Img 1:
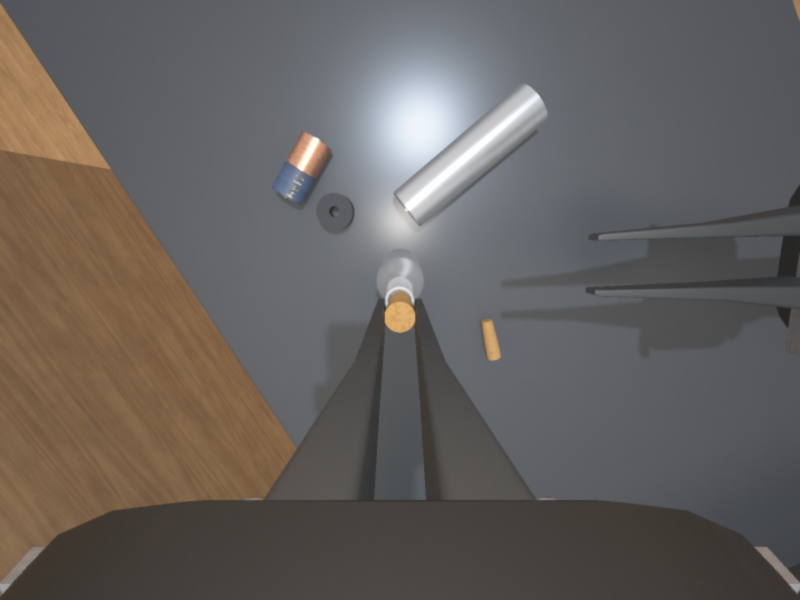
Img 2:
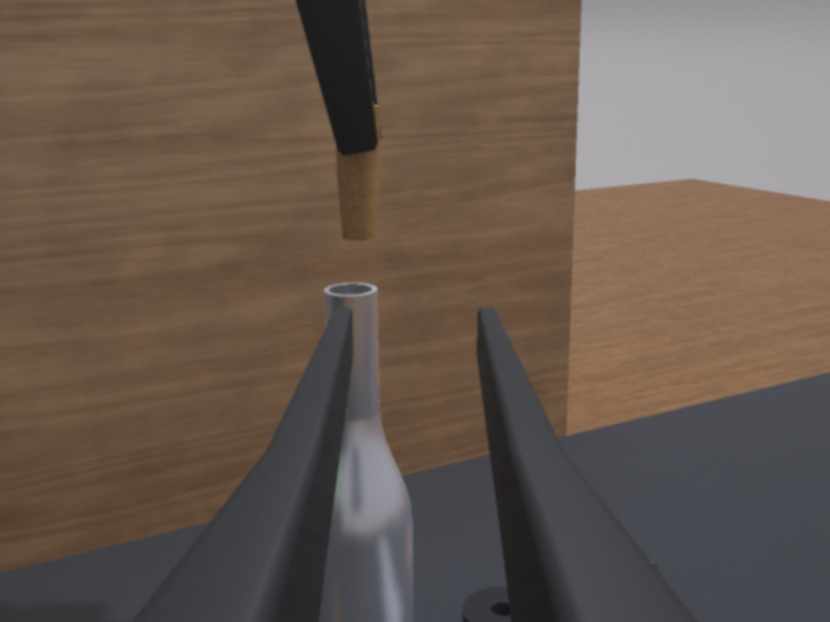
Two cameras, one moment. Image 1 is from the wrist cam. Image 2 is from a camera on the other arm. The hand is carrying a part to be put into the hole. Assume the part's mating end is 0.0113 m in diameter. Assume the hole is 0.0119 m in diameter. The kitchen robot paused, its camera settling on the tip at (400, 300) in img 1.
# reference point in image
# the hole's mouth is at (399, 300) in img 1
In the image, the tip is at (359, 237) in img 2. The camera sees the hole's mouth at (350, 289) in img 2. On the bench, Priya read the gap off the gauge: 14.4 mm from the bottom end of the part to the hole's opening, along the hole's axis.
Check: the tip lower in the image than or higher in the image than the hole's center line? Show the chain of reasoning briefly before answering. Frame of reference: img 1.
Tip at (400, 300), hole at (399, 300)
Gap along the axis ≈ 14.4 mm
Pushed straight in, it lands at (400, 295)
Its miss has a component of 5.6 px up in the image
Scale that way ≈ 1.96 px/mm
Offset = 5.6 / 1.96 = 2.9 mm
So: higher
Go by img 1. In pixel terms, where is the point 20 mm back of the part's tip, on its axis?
(400, 309)
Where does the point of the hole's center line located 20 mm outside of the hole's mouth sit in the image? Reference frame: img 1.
(399, 309)
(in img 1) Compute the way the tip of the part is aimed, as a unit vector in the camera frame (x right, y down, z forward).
[0.01, -0.18, 0.98]
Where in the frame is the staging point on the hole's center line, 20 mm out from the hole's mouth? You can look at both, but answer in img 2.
(348, 216)
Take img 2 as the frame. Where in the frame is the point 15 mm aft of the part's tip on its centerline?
(358, 181)
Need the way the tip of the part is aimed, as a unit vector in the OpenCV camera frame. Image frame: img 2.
[0.00, 0.96, 0.27]
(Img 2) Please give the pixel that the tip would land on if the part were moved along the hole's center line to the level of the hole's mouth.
(360, 289)
